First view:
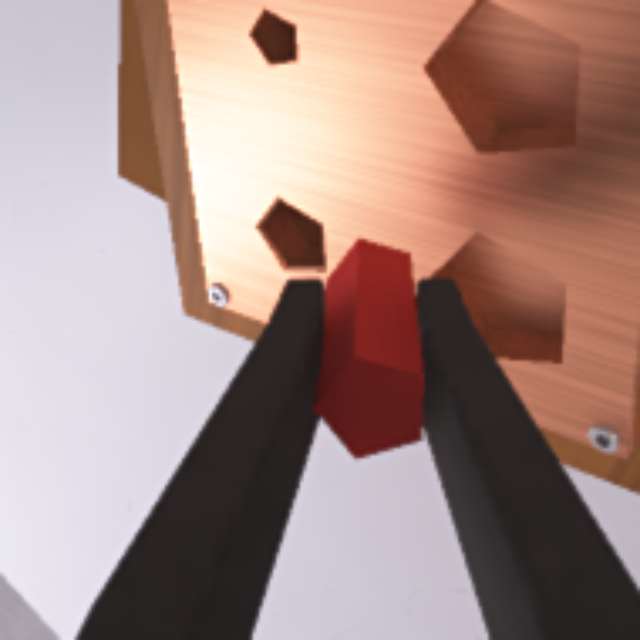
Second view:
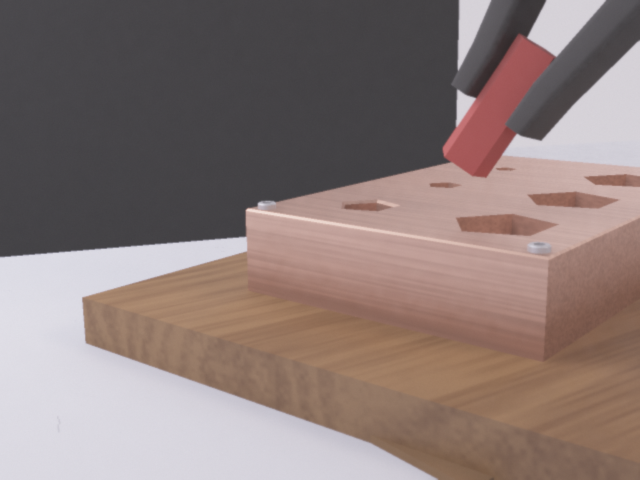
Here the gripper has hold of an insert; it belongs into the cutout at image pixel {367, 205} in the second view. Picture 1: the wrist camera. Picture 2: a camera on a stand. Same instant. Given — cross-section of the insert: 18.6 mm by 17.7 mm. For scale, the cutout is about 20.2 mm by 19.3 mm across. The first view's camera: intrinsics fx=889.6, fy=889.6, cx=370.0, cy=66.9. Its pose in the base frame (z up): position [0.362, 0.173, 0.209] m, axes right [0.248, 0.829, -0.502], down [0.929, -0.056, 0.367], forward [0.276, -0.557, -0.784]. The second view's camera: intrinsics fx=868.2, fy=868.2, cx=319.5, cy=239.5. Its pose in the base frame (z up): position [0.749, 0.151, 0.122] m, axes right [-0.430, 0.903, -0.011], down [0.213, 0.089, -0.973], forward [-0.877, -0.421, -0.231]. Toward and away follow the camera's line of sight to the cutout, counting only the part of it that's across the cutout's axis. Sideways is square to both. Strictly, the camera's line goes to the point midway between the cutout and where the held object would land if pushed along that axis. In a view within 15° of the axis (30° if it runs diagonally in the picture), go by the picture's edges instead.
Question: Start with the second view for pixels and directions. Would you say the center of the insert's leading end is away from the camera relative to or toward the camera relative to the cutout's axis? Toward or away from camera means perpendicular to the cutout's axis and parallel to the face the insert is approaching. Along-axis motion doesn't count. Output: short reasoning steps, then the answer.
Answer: The second view: tip at (462, 163), cutout at (367, 205)
The first view: tip at (373, 278), cutout at (293, 238)
Let g be the gap along the axis, d the offset away from the second view's camera, and s the offset to the right in the second view
s ≈ 33.6 mm
In the second view it looks 14.4 mm out along the axis: 0.98 g + 0.19 d - 0.01 s = 14.4
In the first view it looks 17.7 mm across the axis (down is positive): -0.97 d + 0.26 s = 17.7
Solving: g = 16.8 mm, d = -9.2 mm
Answer: toward

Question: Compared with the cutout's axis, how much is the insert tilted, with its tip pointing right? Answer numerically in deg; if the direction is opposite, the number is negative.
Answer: -32

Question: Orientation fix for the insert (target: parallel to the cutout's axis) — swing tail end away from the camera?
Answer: yes

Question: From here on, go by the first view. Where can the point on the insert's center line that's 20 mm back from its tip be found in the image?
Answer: (373, 326)

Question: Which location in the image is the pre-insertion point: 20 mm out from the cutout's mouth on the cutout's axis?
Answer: (243, 283)

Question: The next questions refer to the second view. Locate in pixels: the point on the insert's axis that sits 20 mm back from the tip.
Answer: (495, 115)

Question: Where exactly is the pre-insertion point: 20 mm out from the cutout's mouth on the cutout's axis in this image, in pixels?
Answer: (367, 151)

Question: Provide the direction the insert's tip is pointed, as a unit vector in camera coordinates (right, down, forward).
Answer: [-0.50, 0.79, 0.36]

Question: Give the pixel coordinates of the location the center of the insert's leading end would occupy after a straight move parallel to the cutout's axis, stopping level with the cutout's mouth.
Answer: (461, 211)

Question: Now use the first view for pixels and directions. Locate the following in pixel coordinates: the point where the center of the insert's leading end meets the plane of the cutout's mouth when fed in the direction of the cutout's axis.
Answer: (410, 237)

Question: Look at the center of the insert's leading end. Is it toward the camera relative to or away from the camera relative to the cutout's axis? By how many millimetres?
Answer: 29.1 mm toward

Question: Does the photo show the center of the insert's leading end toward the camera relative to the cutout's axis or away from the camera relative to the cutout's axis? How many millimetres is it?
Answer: 29.1 mm toward
